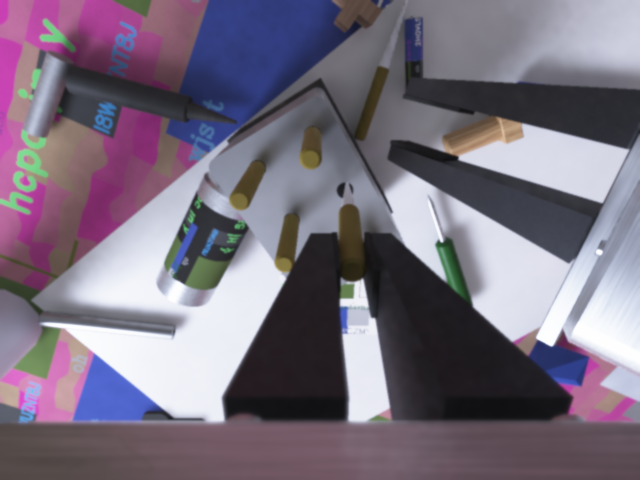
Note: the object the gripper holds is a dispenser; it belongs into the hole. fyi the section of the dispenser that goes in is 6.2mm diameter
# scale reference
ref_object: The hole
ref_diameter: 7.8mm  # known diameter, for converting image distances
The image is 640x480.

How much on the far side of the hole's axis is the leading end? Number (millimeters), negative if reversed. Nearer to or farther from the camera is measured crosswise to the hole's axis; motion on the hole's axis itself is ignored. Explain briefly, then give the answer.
Leading end at (347, 183), hole at (345, 190)
Gap along the axis ≈ 1.2 mm
Pushed straight in, it lands at (346, 182)
Its miss has a component of 7.5 px closer to the camera
Scale that way ≈ 2.1 px/mm
Offset = 7.5 / 2.1 = 3.6 mm
Answer: -3.6
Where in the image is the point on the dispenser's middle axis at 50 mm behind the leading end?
(349, 224)
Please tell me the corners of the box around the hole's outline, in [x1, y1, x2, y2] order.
[336, 182, 353, 198]
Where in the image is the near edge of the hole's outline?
(343, 182)
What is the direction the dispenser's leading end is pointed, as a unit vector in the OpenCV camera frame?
[0.04, -0.41, 0.91]
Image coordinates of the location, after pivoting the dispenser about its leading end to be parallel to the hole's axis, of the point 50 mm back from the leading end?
(355, 224)
